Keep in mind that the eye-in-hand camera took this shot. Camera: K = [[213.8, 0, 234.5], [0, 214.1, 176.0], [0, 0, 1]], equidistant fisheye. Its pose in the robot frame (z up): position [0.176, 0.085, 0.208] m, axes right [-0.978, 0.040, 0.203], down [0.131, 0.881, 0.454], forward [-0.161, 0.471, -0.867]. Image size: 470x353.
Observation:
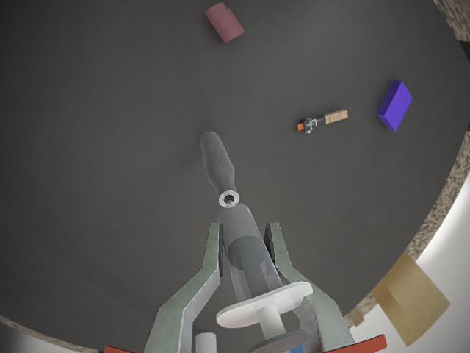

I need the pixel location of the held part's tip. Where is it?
(229, 203)
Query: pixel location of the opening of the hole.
(229, 199)
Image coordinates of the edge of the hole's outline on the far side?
(230, 203)
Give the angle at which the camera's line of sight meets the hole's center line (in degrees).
35
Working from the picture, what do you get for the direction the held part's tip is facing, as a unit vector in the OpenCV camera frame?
[-0.21, -0.46, 0.86]
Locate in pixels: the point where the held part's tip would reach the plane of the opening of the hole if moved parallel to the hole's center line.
(229, 201)
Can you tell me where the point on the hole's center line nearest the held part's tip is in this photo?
(229, 201)
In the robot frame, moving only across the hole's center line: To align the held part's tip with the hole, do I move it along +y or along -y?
-y
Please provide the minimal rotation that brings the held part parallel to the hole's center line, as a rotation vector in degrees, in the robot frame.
[1, 0, 0]
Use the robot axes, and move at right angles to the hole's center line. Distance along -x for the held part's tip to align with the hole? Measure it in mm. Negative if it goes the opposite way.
0.1
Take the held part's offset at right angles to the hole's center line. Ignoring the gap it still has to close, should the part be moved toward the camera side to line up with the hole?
Yes
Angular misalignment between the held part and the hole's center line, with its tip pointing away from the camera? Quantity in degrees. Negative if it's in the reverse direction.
-1
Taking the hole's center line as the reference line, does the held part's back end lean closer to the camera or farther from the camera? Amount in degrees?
1° farther
